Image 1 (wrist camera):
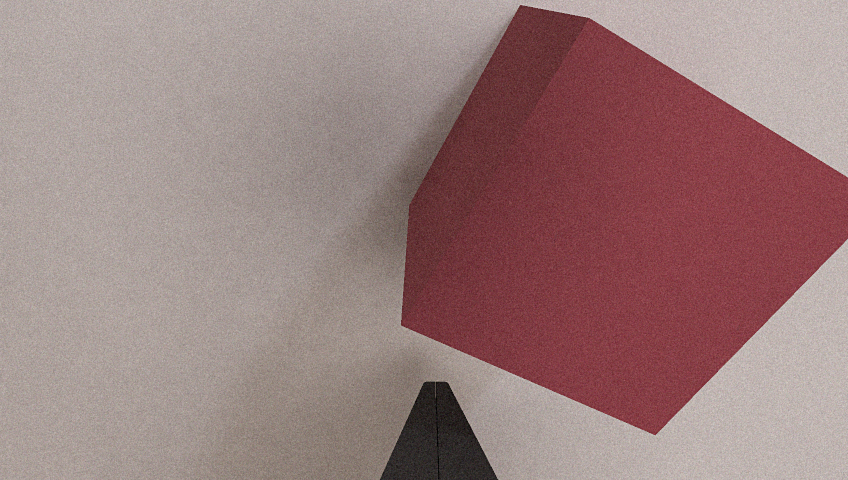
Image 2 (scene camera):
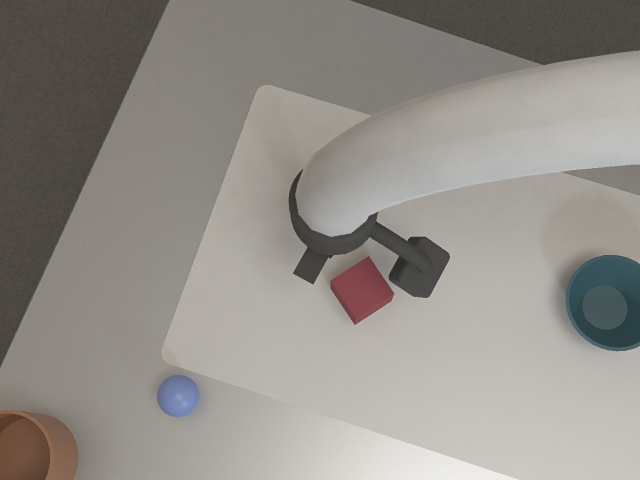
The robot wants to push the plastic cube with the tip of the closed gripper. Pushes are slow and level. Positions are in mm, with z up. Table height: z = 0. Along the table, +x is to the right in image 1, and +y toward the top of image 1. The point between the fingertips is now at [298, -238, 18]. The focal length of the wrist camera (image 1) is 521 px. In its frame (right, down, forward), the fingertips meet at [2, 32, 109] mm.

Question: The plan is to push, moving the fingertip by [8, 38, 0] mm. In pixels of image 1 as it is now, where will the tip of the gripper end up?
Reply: [480, 230]

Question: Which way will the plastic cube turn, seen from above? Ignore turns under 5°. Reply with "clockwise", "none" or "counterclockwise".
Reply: clockwise

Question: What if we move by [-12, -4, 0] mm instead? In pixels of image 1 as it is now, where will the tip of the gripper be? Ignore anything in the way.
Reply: [380, 410]
